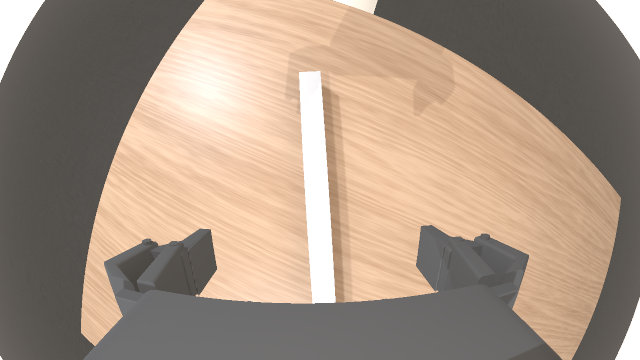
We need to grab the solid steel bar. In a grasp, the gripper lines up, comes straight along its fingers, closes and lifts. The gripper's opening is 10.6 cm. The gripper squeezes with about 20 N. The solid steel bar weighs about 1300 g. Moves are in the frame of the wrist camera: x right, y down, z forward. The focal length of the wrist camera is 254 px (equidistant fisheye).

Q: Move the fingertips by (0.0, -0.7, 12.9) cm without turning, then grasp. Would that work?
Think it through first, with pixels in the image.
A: Open fingertips: (265, 208) and (371, 207)
Their height above the table: 0.8 cm
Way in: clear.
The fingers overlap it by 2.4 cm from their tips.
Width at the pads: 2.2 cm
Once gripped, the pads press on it head-on.
Weight: about 1300 g
Center of mass: (317, 208)
The pads can hold that.
Answer: Yes.

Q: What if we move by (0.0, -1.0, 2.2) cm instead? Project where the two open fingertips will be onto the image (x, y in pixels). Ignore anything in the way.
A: (227, 224) and (406, 221)

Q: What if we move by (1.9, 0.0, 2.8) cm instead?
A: (261, 239) and (429, 234)
